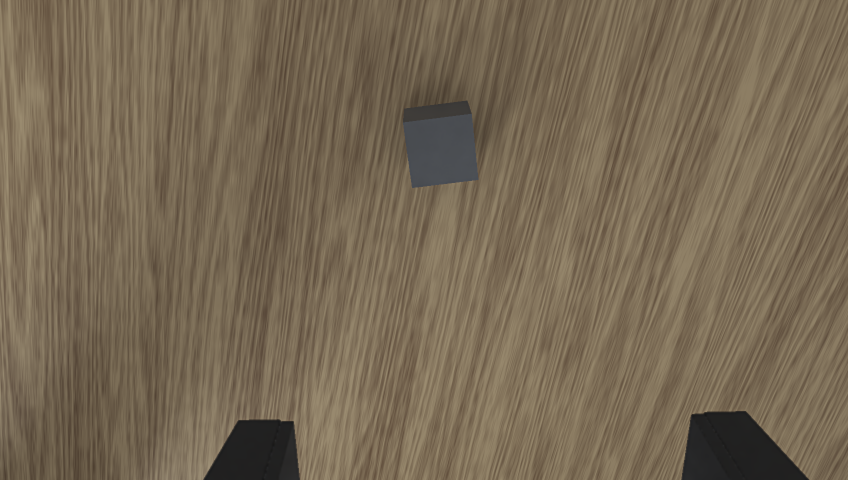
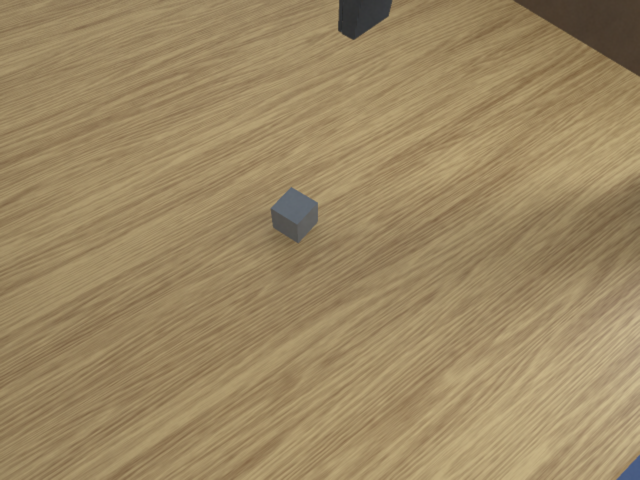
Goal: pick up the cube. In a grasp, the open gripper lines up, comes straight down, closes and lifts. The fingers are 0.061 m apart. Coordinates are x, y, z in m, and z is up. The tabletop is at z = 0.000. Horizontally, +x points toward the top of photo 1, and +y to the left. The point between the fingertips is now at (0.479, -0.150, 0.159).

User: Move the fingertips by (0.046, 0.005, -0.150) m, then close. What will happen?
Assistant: The fingers miss it, and close on air.

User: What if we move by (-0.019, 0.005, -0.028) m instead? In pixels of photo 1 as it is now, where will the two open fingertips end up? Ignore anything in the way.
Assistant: (304, 460) and (599, 455)

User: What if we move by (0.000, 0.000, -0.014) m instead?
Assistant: (312, 425) and (653, 419)

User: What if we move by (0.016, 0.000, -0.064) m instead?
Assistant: (338, 238) and (596, 233)

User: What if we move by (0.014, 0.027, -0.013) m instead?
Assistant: (145, 365) and (505, 359)

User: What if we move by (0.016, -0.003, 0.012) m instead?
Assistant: (300, 446) and (750, 438)

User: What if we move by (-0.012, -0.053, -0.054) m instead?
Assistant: (563, 361) and (819, 357)

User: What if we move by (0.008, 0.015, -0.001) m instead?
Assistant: (199, 435) and (588, 429)
